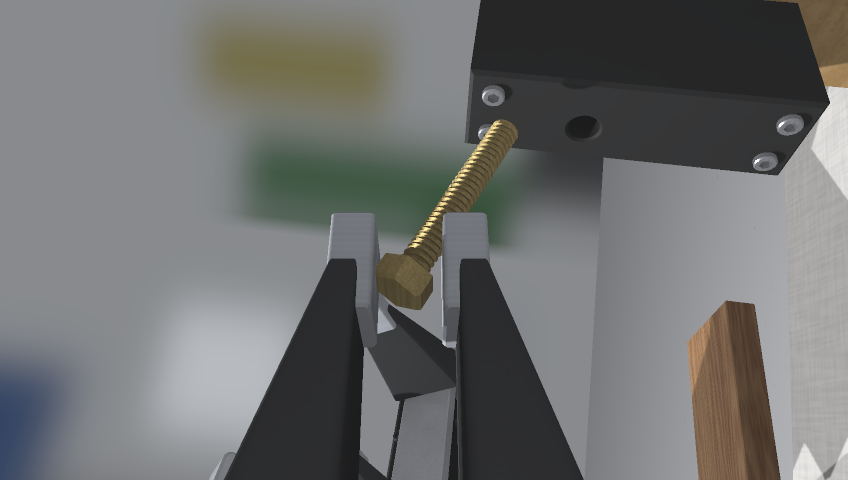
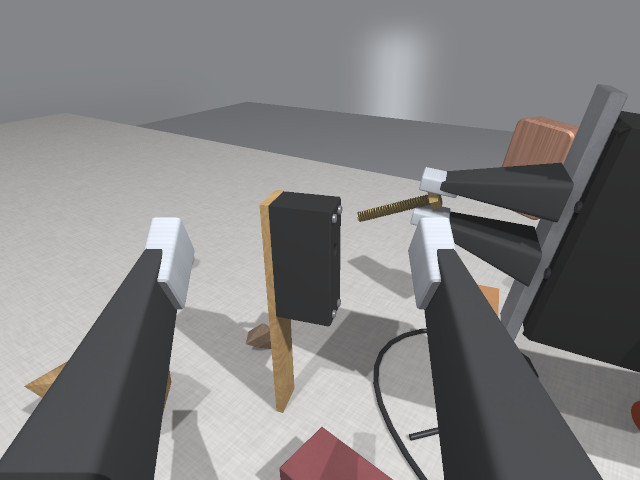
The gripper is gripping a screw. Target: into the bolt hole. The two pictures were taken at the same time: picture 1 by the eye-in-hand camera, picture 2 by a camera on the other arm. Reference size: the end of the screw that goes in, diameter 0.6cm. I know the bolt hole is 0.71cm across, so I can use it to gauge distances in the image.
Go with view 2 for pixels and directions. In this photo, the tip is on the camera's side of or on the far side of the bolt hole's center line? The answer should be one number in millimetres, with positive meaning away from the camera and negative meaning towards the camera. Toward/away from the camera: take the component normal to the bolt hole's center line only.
-0.6
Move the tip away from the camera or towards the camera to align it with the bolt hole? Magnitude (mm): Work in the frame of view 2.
away, 0.6 mm
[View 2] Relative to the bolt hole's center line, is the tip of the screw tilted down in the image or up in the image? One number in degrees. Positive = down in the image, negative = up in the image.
19
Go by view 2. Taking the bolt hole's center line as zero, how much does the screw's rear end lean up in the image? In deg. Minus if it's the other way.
19
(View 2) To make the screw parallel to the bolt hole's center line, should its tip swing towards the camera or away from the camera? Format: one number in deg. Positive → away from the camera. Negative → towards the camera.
-11
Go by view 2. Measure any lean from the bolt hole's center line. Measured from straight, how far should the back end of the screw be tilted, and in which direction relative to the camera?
11°, away from the camera
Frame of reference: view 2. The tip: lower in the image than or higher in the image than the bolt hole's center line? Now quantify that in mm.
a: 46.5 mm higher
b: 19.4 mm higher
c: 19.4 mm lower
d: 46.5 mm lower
b
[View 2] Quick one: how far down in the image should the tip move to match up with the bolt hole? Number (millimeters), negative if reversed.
19.4
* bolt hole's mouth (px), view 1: x=583, y=129
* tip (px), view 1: x=505, y=130
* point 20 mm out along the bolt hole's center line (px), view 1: x=583, y=198
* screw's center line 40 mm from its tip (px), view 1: x=406, y=276
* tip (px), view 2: x=358, y=217
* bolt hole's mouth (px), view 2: x=334, y=249
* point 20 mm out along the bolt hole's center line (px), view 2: x=370, y=254
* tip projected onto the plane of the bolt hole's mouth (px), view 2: x=339, y=214
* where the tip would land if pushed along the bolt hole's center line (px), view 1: x=509, y=93
